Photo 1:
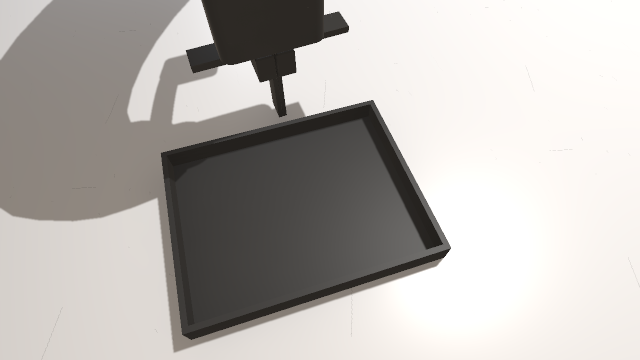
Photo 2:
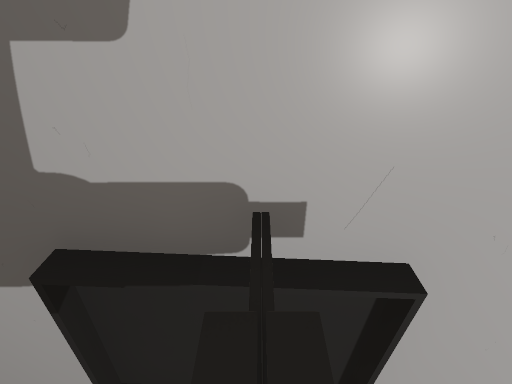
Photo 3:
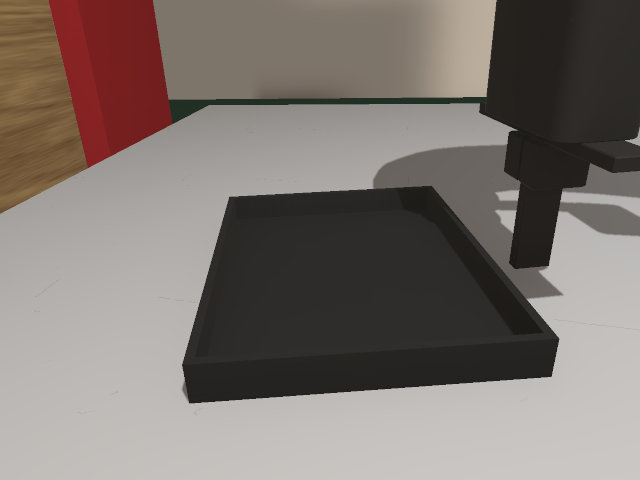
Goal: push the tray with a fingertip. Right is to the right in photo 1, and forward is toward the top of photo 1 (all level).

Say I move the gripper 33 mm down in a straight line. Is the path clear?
No
